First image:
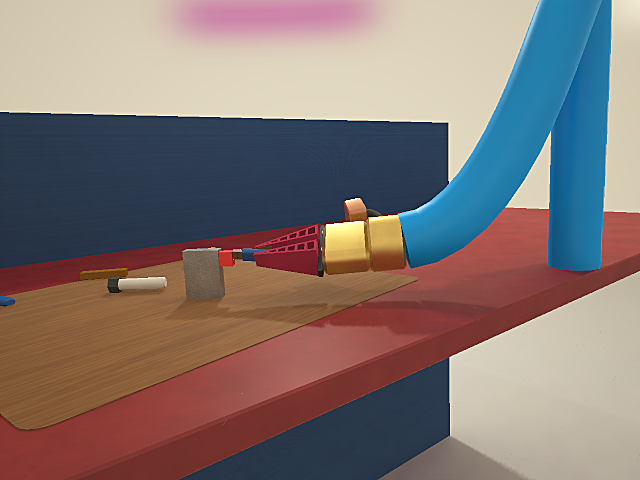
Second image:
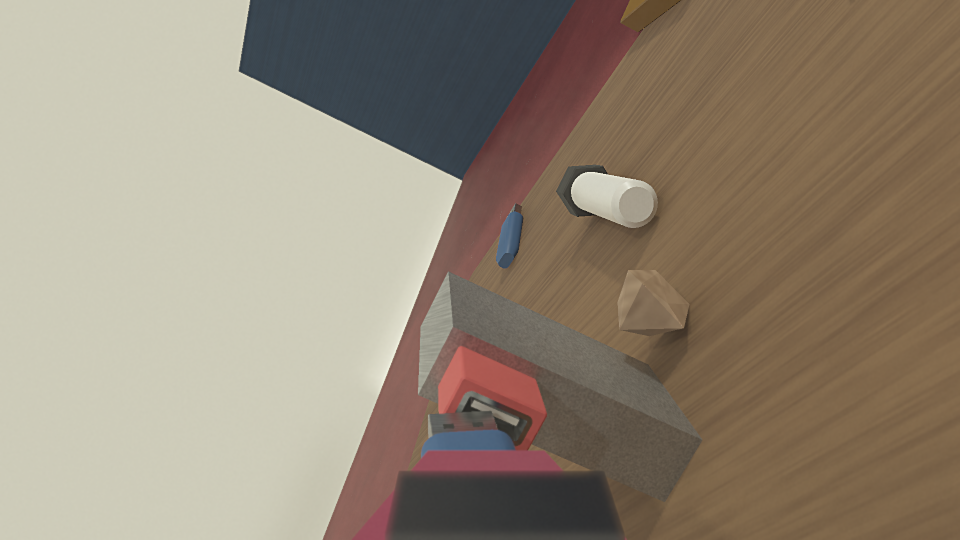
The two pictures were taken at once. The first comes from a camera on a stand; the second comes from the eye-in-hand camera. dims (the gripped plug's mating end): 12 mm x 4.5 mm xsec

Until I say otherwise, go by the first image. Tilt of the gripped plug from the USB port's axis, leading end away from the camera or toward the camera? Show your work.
If it were straight, the gripped plug would be seen about 74° from end-on
It's seen about 77° from end-on
Its rear end leans 77 - 74 = 3° away from the camera, so its leading end points toward the camera
So: Toward
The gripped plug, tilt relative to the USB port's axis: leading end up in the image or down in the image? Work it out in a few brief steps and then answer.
Leading end at (233, 254)
20 mm back along its center line: (249, 254)
If it were straight, that would be at (249, 253)
The difference has a component of 1.0 px down in the image
At about 0.82 px/mm, that's 1.0 / 0.82 = 1.2 mm
Its rear end leans asin(1.2 / 20) = 3° that way, so its leading end points up in the image
So: Up
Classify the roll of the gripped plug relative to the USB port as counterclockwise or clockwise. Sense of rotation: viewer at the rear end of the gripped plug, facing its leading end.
Counterclockwise
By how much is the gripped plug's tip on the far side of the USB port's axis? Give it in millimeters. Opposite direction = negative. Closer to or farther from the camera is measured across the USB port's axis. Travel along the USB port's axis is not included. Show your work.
The first image: leading end at (233, 254), USB port at (233, 258)
The second image: leading end at (460, 422), USB port at (493, 418)
Let g be the gap along the axis, d the offset away from the first image's camera, and s the offset downward in the first image
s ≈ -4.8 mm
In the first image it looks -0.5 mm out along the axis: 0.96 g + 0.27 d = -0.5
In the second image it looks -0.4 mm out along the axis: 0.43 g - 0.62 d + 0.65 s = -0.4
Solving: g = 0.6 mm, d = -4.0 mm
So: -4.0
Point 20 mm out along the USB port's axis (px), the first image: (249, 257)
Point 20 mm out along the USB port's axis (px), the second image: (502, 472)
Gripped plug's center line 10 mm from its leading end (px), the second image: (466, 448)
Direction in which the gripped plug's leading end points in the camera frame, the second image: [-0.13, -0.26, 0.96]
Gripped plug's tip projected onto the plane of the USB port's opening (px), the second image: (459, 421)
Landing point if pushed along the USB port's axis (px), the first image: (232, 254)
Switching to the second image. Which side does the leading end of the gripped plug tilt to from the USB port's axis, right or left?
Left
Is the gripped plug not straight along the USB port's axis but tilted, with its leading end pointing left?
Yes
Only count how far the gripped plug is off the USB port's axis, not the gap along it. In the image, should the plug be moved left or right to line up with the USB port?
Right
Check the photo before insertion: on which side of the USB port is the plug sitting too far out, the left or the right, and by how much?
The left, 6.3 mm
